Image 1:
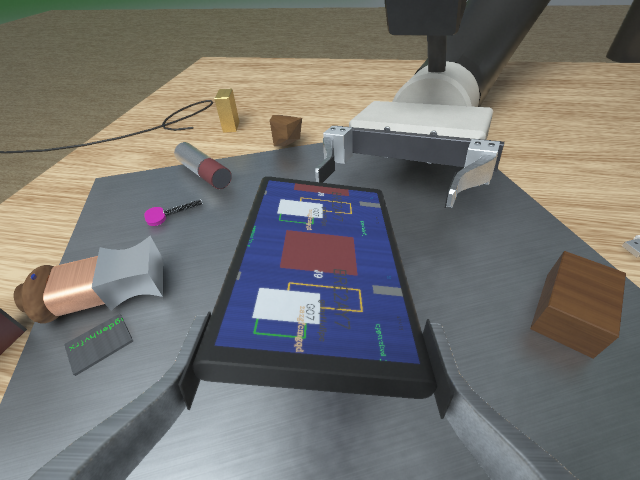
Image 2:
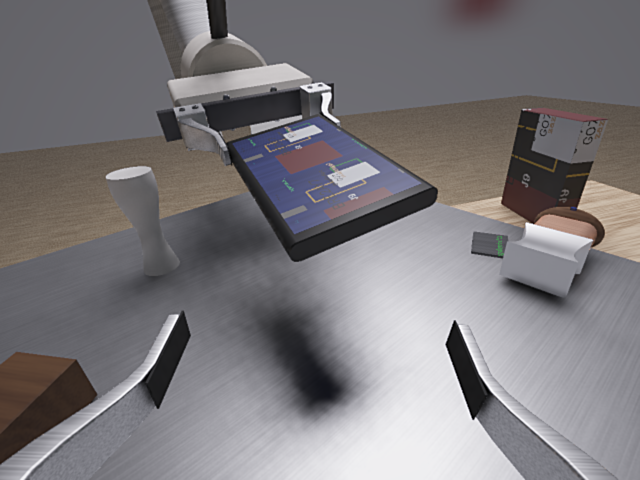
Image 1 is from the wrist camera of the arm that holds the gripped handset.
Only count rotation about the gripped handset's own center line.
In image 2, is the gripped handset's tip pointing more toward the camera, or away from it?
toward
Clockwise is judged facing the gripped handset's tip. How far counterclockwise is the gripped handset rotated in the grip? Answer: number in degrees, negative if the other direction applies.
5
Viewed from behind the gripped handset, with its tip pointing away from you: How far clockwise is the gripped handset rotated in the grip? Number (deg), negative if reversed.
5
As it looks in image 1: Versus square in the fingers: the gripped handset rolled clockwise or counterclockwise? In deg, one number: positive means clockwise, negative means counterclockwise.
5
